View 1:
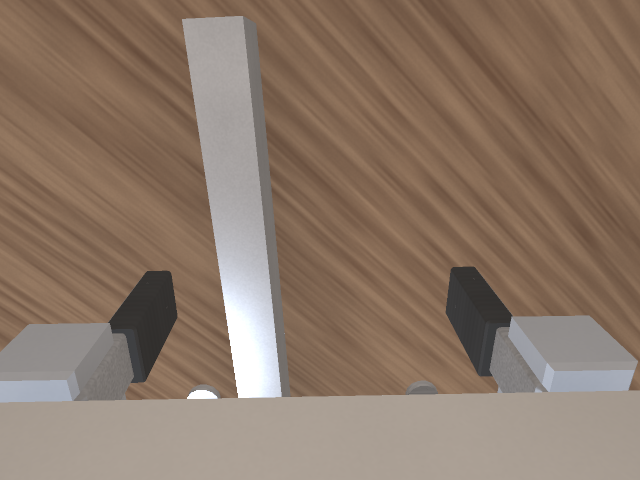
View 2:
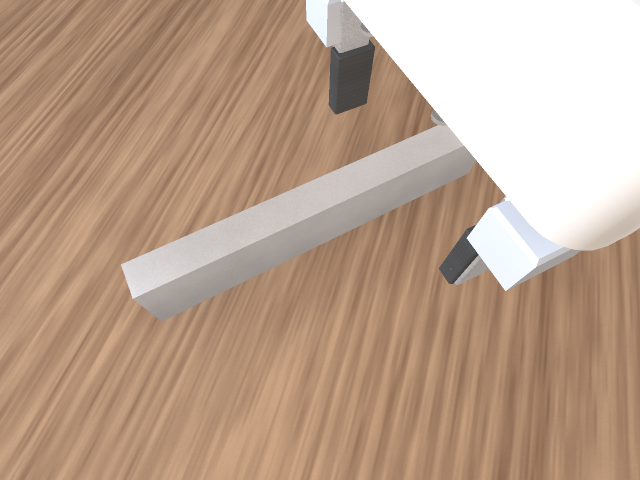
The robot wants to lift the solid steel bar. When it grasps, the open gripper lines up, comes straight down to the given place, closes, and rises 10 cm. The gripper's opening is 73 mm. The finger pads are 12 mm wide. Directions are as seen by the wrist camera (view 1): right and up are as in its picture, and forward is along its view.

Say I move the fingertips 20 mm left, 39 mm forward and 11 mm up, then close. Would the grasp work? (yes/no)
yes

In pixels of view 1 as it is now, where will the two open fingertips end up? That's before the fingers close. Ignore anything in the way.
(153, 249) and (360, 246)

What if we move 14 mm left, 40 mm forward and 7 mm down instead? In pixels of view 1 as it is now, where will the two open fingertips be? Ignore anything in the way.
(172, 300) and (376, 297)

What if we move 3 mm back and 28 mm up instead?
(171, 189) and (450, 186)

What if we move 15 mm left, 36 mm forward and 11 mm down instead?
(164, 312) and (373, 309)

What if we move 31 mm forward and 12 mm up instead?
(204, 248) and (421, 245)
